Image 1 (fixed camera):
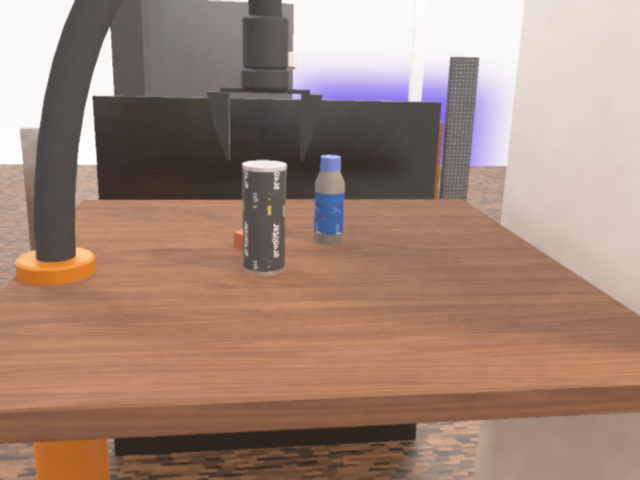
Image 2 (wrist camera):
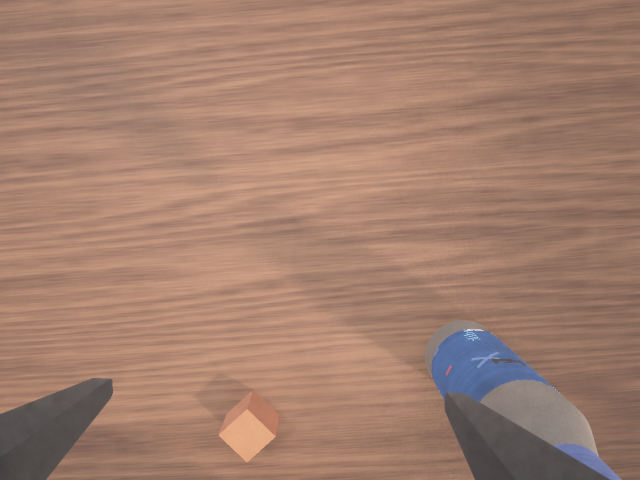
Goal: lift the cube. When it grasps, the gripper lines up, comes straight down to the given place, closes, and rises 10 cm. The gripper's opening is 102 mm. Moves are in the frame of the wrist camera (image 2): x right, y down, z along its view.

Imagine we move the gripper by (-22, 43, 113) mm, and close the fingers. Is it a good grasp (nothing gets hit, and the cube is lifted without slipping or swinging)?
No.

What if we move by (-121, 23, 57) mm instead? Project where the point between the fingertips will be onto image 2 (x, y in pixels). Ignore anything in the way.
(14, 400)

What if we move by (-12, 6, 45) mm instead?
(261, 369)
